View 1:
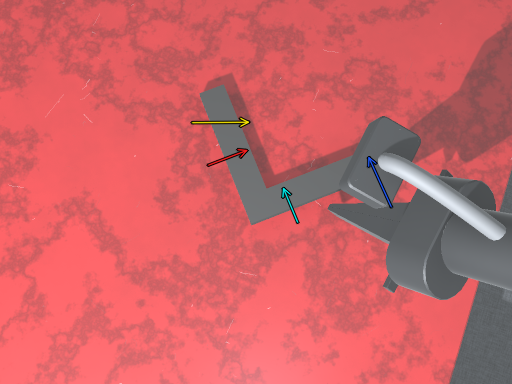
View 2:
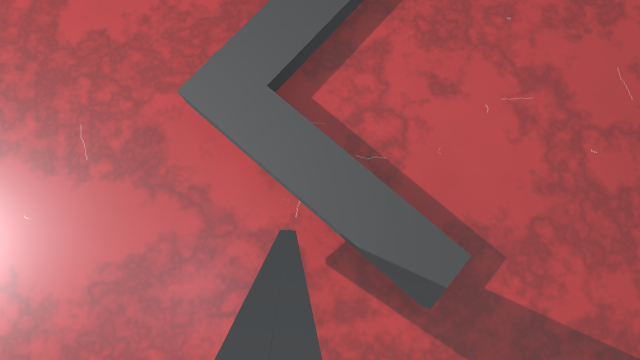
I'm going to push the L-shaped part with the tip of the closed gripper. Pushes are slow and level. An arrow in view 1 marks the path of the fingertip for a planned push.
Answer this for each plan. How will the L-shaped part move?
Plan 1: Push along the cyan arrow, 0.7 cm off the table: It slides along with almost no turn.
